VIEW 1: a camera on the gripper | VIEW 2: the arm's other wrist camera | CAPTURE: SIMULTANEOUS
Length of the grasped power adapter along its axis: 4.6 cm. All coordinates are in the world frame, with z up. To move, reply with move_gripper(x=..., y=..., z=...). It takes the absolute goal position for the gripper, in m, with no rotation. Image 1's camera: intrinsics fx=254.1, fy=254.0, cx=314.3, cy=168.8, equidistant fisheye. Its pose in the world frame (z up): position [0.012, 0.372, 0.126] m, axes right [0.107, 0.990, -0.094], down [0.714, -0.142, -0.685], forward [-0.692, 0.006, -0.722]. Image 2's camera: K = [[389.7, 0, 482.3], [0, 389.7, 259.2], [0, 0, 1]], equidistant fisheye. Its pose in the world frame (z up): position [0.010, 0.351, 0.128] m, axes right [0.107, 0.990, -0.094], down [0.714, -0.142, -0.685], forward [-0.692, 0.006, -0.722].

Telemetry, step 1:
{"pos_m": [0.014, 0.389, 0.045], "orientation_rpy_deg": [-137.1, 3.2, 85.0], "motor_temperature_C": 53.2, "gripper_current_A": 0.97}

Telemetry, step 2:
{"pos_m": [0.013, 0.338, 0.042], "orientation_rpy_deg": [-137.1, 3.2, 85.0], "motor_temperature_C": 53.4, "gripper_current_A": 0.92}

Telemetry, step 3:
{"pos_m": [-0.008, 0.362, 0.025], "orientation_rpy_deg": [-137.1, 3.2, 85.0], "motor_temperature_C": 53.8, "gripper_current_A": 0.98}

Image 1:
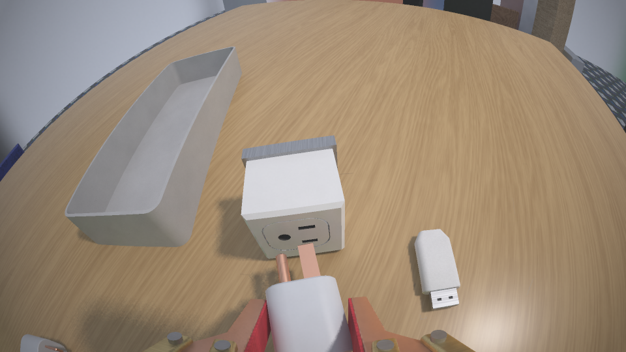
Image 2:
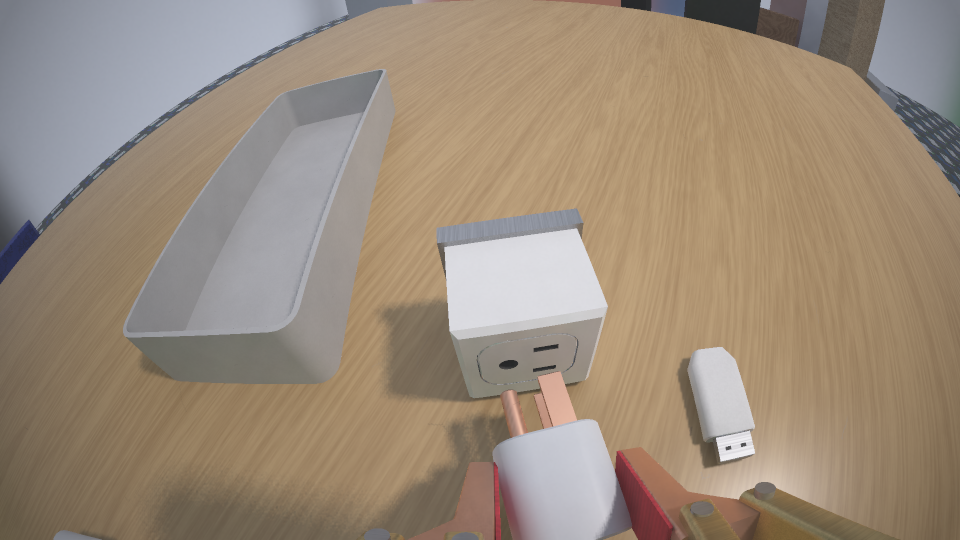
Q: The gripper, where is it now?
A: [-0.008, 0.362, 0.025]

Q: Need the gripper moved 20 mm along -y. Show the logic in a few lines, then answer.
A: Now at [-0.008, 0.362, 0.025]
Move by [0.000, -0.020, 0.000]
x: -0.008 + 0.000 = -0.008
y: 0.362 - 0.020 = 0.342
z: 0.025 + 0.000 = 0.025
Answer: move_gripper(x=-0.008, y=0.342, z=0.025)

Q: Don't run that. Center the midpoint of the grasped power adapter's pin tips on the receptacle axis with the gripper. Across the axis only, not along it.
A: move_gripper(x=-0.008, y=0.364, z=0.023)

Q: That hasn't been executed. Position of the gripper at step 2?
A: [0.013, 0.338, 0.042]
